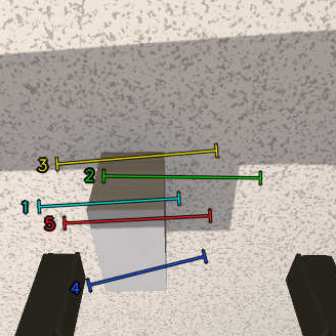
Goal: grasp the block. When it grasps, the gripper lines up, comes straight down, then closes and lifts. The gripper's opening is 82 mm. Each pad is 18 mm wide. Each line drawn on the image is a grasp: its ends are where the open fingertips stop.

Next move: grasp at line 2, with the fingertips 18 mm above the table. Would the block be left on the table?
Yes.
